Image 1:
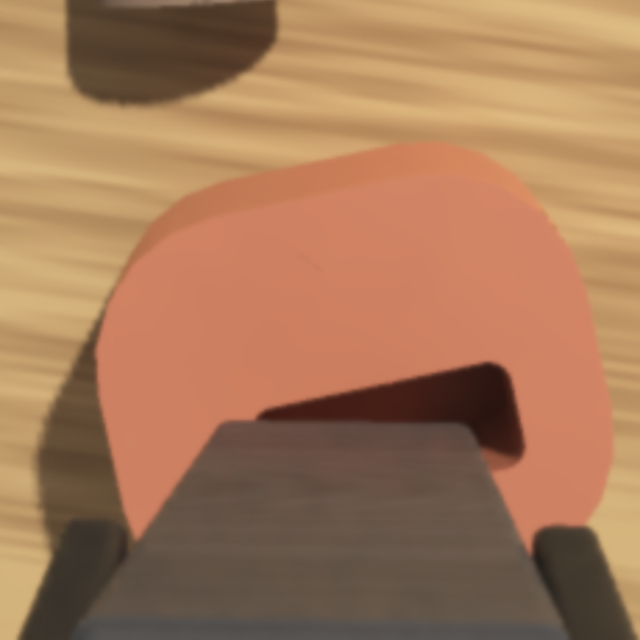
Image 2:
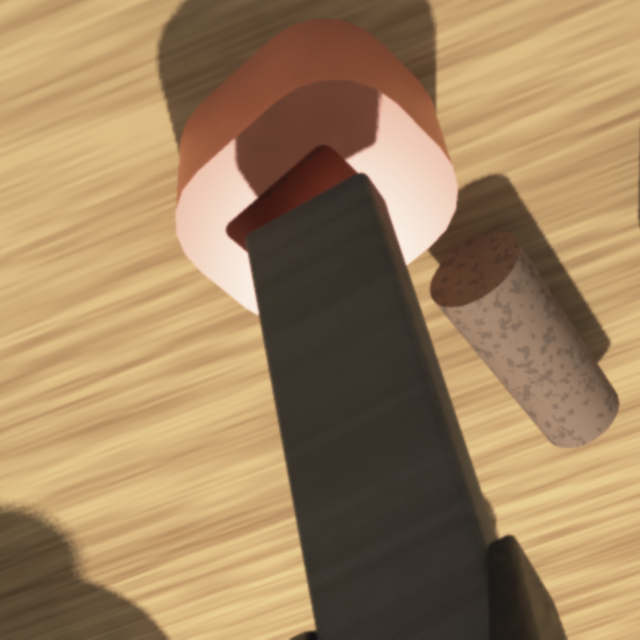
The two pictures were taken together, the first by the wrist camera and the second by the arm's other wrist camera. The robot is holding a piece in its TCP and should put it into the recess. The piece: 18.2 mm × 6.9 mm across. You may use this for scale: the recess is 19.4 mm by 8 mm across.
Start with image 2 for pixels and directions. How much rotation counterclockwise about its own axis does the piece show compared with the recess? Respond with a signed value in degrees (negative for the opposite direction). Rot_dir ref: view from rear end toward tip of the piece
-13

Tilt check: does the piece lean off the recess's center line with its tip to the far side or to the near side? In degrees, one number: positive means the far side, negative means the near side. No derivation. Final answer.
-7

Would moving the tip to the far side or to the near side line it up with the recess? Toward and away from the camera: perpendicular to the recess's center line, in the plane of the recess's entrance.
Far side

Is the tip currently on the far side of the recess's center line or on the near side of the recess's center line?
Near side

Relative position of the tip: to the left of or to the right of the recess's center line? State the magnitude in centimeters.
0.28 cm right

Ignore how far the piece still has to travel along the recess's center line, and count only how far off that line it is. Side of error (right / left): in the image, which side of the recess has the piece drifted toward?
Right

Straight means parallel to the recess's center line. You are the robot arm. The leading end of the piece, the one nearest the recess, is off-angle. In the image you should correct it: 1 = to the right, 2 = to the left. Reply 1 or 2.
1

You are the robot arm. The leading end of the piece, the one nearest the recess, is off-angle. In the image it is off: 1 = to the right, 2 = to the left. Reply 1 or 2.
2

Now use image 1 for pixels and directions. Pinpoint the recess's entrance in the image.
[388, 438]

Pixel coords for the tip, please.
[343, 470]

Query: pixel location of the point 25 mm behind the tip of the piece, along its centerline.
[339, 512]

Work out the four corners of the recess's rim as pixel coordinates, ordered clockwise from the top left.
[247, 412], [507, 357], [529, 464], [270, 519]

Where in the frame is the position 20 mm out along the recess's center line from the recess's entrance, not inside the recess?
[398, 509]

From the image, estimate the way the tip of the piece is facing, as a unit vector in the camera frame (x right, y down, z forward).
[0.03, 0.09, 1.00]

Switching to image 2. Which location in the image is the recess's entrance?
[292, 204]

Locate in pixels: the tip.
[314, 217]

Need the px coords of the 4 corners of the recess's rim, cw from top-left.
[220, 230], [323, 139], [364, 178], [262, 265]

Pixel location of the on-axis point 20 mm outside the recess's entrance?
[299, 285]

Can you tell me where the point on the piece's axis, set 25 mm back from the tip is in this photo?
[347, 346]

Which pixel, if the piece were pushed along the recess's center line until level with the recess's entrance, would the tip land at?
[311, 189]

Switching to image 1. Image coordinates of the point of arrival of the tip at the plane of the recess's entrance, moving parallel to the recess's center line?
[342, 445]
